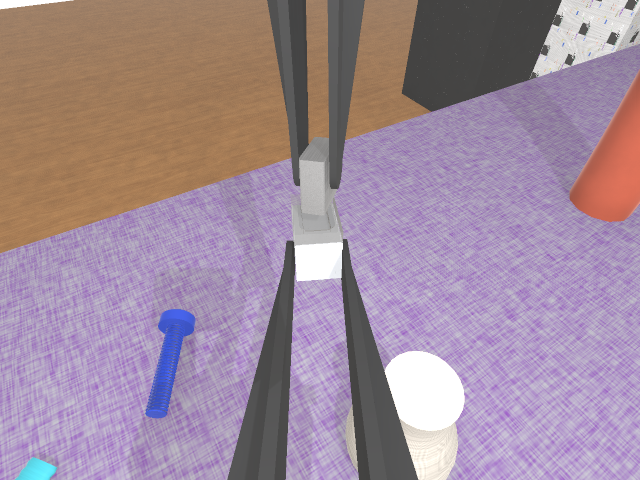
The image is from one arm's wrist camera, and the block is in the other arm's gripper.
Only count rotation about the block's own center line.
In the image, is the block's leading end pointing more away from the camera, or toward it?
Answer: away
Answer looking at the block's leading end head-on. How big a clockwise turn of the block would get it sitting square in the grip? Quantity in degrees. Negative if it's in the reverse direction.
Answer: 5
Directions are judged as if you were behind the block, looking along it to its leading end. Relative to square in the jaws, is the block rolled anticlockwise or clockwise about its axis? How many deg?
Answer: 5° clockwise
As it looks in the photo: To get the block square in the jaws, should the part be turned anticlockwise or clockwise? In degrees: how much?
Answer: 5° anticlockwise
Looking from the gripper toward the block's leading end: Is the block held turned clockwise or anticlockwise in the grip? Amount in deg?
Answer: 5° clockwise
